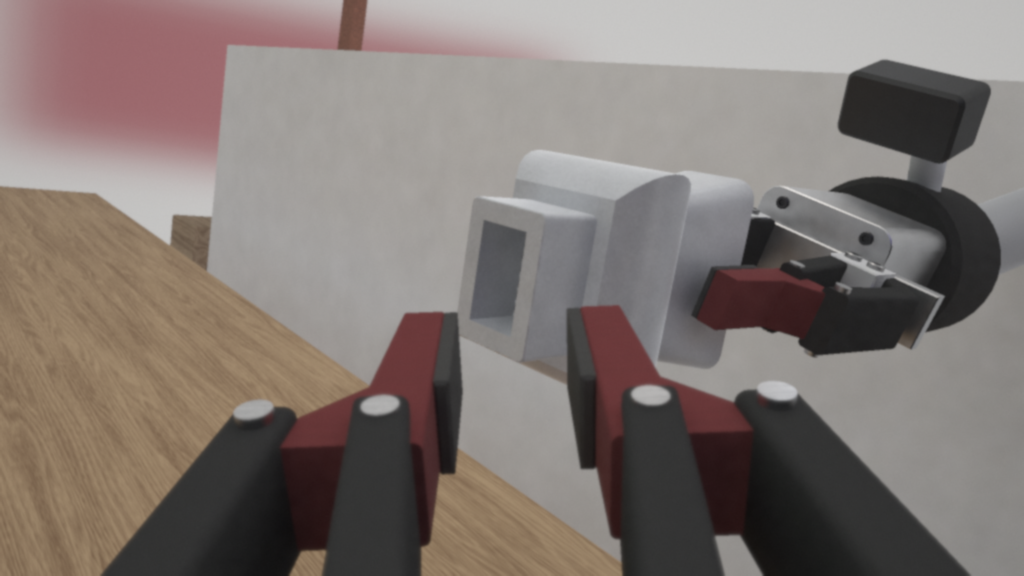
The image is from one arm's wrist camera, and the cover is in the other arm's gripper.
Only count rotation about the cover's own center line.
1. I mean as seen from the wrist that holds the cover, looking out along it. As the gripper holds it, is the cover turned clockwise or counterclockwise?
clockwise
